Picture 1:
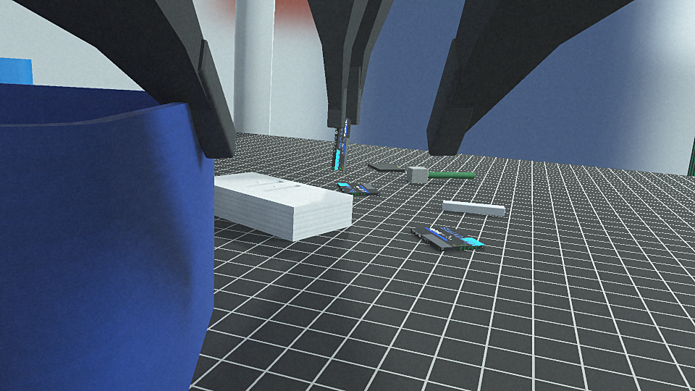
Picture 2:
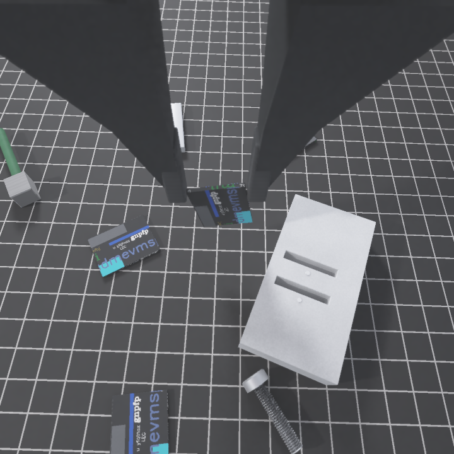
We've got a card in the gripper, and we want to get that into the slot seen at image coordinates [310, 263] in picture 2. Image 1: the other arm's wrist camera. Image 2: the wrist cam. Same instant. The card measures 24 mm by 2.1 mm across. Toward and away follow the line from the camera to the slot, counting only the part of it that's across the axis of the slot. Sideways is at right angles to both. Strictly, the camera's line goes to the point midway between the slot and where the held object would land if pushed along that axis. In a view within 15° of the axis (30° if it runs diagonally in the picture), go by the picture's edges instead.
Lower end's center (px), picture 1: [338, 170]
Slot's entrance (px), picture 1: [281, 188]
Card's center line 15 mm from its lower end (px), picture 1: [341, 145]
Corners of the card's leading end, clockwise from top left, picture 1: [331, 169], [334, 169], [345, 171], [342, 171]
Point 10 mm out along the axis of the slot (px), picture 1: [282, 169]
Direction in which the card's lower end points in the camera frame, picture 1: [-0.11, 0.99, 0.04]
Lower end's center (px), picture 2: [227, 222]
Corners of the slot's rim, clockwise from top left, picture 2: [286, 250], [338, 269], [336, 277], [283, 257]
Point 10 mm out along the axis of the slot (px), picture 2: [316, 256]
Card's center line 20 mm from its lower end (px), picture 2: [220, 202]
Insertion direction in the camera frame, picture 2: [-0.02, 0.44, 0.90]
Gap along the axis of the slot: 5.9 mm
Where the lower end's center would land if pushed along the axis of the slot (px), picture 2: [227, 228]
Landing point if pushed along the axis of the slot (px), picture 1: [338, 180]
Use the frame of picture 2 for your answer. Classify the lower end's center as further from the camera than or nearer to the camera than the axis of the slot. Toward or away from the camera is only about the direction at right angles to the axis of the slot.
Further
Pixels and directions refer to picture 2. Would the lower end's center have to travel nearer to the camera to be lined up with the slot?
Yes
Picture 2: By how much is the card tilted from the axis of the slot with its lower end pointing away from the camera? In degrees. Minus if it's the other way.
4
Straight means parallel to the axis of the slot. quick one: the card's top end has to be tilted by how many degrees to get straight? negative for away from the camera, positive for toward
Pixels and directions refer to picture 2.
-4°
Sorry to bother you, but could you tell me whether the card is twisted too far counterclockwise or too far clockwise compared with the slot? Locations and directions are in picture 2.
Counterclockwise
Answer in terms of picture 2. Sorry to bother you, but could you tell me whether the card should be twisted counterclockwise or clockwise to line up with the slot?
Clockwise
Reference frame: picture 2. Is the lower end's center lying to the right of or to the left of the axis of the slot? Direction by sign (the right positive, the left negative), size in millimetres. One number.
-43.9
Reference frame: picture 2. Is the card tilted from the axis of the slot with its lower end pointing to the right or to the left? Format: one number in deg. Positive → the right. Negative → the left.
10
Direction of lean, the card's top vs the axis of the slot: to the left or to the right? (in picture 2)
Left
